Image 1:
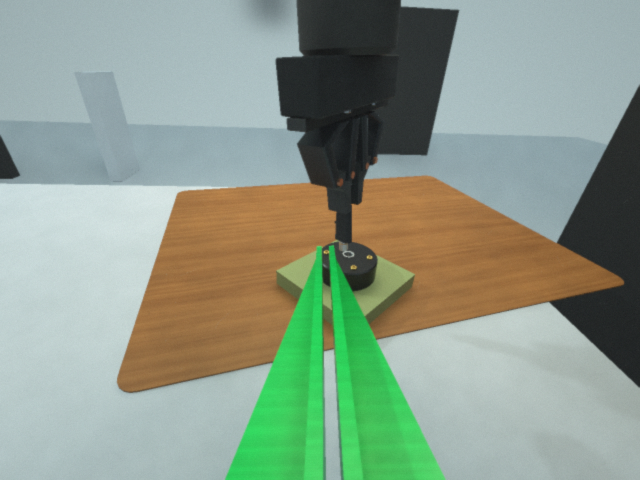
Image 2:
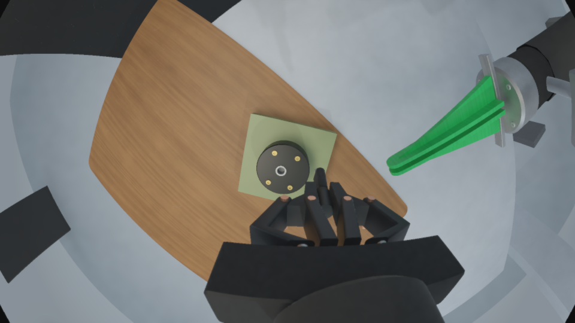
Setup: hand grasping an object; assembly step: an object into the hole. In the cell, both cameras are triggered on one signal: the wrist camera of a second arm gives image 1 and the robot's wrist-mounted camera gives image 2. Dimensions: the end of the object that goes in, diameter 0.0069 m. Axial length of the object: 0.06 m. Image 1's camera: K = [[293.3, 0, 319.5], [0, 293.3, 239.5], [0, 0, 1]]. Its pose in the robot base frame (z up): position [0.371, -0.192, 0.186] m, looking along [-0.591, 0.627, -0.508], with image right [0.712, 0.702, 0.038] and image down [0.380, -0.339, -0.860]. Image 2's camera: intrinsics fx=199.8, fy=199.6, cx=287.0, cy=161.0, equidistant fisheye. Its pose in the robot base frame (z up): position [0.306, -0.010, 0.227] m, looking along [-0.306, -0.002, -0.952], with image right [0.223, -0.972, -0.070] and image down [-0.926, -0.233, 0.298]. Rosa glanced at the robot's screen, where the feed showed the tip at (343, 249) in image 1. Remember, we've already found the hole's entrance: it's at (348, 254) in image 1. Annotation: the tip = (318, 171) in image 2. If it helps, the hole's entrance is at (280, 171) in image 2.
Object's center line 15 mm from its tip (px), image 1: (343, 232)
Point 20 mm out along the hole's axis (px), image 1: (350, 235)
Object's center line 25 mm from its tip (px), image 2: (320, 184)
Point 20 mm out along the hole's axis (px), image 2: (278, 178)
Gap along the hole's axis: 28 mm
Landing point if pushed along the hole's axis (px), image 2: (316, 161)
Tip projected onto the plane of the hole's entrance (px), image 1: (340, 277)
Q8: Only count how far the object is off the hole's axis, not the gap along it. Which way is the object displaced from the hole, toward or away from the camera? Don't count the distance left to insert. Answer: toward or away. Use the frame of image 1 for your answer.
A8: toward
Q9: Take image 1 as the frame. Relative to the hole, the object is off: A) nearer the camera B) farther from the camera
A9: A
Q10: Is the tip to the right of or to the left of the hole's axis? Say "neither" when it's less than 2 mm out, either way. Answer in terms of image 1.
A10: Left
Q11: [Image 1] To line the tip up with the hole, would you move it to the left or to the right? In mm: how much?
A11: 5 mm right
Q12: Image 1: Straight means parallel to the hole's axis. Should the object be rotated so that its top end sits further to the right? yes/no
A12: yes
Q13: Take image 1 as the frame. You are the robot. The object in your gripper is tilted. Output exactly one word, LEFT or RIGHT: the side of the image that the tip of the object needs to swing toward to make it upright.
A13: LEFT
